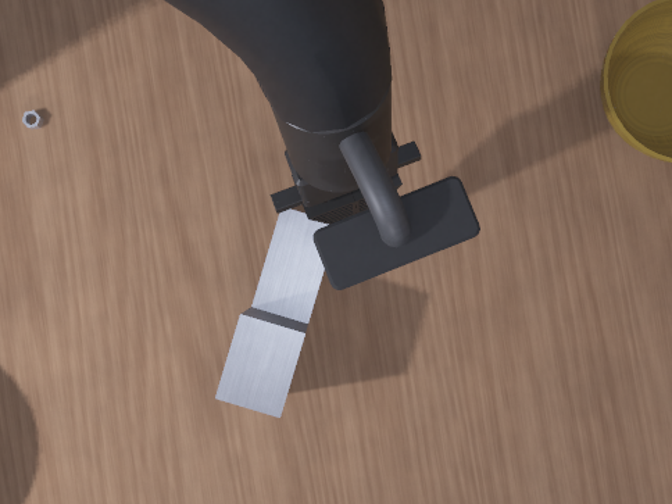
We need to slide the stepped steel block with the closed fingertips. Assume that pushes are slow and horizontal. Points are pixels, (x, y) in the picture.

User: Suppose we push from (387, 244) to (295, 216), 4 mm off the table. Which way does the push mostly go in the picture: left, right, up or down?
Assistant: left

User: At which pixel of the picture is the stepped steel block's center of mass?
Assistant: (271, 339)

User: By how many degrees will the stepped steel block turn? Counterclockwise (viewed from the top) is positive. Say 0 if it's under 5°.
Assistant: 21
